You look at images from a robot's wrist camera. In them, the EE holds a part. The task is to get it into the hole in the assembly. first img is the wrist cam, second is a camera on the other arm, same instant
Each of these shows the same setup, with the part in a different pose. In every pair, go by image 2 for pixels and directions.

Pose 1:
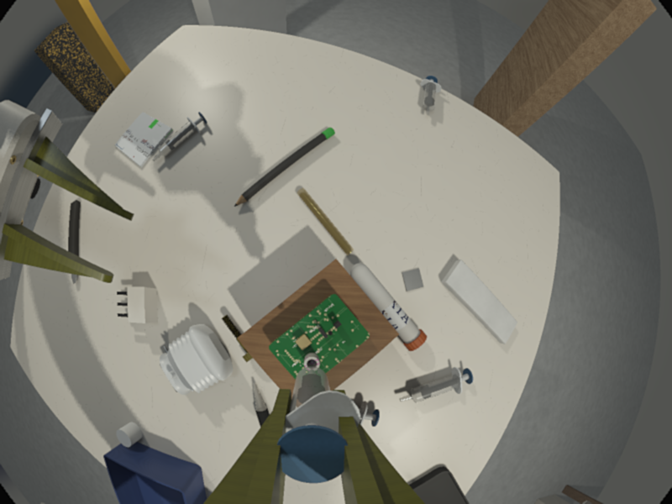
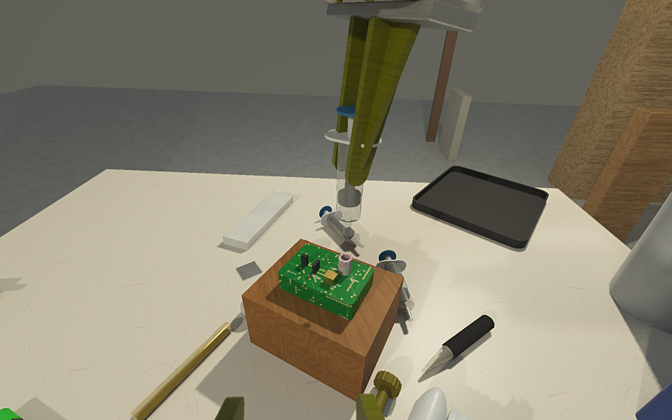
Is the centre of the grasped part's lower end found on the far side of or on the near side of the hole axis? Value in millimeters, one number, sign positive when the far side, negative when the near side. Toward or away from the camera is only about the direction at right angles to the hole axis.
0.0
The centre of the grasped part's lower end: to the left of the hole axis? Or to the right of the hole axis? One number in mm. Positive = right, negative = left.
0.0
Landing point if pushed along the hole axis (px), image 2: (345, 257)

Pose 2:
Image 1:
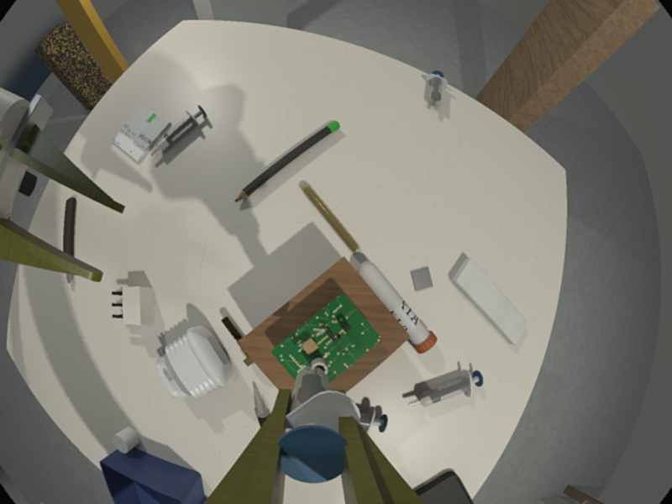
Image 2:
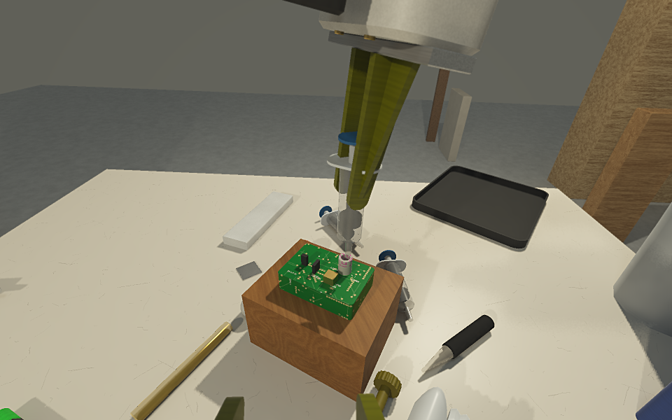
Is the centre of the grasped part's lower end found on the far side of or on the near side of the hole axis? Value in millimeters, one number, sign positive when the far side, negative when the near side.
-4.2
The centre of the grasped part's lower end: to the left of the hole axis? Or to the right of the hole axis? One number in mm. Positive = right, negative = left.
+1.6
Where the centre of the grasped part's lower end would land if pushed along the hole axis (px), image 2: (347, 261)
